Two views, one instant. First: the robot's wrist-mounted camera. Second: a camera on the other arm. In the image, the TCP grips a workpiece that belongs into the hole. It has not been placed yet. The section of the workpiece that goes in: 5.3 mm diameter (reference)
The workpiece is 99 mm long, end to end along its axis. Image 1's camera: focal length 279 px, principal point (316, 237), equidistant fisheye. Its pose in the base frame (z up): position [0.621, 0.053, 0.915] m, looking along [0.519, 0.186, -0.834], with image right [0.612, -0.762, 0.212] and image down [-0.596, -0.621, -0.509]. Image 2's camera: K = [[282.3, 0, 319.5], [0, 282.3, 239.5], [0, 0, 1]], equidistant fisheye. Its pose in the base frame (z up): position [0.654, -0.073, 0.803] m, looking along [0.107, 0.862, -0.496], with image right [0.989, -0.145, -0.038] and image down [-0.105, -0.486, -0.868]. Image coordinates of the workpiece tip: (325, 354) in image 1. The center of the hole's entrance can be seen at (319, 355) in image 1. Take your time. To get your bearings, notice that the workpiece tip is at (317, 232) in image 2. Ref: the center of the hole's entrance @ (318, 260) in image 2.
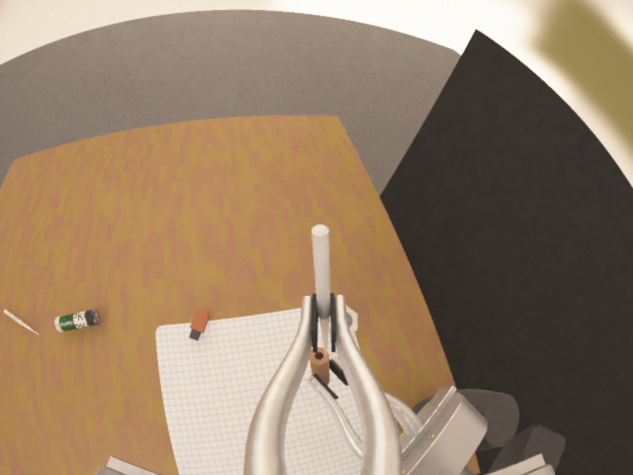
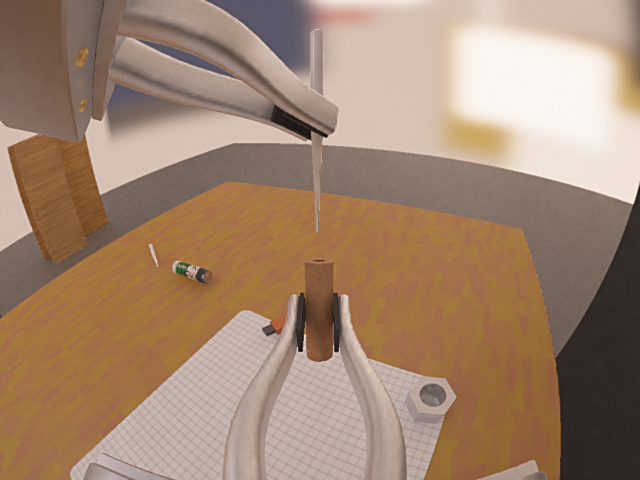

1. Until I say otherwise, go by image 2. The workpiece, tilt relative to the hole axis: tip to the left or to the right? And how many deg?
0 degrees

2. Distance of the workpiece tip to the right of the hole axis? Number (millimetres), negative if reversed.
-0.5

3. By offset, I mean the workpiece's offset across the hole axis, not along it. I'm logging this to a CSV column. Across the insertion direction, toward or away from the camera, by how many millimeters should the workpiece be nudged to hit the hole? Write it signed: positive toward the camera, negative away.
-7.1

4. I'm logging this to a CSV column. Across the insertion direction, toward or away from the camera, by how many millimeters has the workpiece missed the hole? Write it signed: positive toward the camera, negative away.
7.1

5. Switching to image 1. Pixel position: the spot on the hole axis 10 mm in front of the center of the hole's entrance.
(318, 349)

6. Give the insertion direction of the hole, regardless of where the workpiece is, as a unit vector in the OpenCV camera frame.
[0.05, 0.76, 0.65]

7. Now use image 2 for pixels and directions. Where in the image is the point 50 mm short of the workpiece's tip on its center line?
(317, 120)

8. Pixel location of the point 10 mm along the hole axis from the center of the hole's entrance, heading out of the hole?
(318, 239)

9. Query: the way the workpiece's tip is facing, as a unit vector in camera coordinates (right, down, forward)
[0.01, 0.99, 0.11]

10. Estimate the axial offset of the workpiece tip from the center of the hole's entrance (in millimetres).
13.7 mm

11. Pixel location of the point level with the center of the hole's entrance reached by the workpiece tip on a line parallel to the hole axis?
(317, 263)

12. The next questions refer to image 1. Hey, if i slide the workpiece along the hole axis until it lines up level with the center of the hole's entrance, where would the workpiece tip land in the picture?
(326, 362)

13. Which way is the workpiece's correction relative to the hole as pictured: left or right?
Left

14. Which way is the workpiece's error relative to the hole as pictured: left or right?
Right
